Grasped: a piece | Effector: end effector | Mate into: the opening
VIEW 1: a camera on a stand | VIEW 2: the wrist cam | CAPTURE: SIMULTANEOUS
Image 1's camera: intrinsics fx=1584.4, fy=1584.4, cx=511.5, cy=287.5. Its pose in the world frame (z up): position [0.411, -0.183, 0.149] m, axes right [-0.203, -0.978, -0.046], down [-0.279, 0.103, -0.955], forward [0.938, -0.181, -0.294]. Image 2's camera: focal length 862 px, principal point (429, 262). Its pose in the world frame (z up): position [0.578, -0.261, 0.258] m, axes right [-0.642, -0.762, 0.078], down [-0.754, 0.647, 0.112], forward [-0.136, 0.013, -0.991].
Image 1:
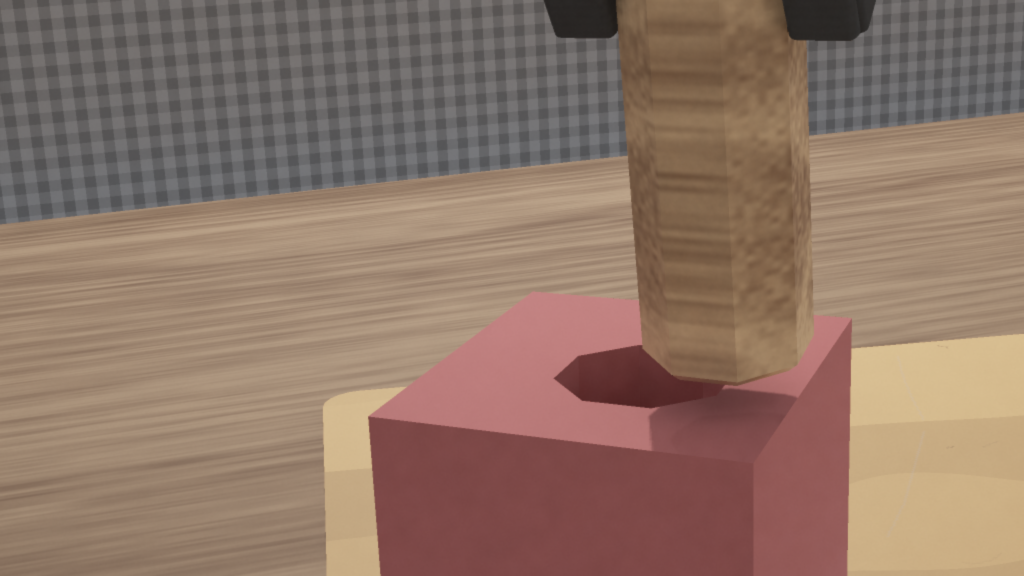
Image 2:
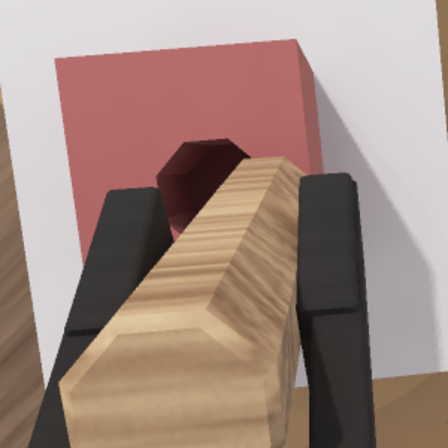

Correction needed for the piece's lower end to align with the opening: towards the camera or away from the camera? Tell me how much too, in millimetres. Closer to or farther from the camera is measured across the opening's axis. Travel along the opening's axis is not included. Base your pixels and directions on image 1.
Away, 6.7 mm

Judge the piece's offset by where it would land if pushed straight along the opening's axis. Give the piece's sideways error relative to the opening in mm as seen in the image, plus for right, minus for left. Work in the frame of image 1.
+10.4 mm

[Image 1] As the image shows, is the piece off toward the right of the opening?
Yes

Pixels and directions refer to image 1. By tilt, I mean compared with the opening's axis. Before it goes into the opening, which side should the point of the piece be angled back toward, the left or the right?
It should be angled back toward the left.

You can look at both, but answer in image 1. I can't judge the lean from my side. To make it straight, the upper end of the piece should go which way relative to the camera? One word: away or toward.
away

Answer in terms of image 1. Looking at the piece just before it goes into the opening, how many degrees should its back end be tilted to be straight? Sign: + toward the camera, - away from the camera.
-8°
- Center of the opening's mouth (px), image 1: (644, 374)
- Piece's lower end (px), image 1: (728, 350)
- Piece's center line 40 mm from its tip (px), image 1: (711, 28)
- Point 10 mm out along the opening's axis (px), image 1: (642, 299)
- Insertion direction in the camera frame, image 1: [0.05, 0.95, 0.29]
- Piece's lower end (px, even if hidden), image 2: (269, 204)
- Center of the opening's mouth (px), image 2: (212, 192)
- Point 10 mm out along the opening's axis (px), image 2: (203, 194)
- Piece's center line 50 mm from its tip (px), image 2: (238, 272)
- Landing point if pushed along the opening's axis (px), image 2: (272, 203)
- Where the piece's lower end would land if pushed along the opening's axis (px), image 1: (728, 393)
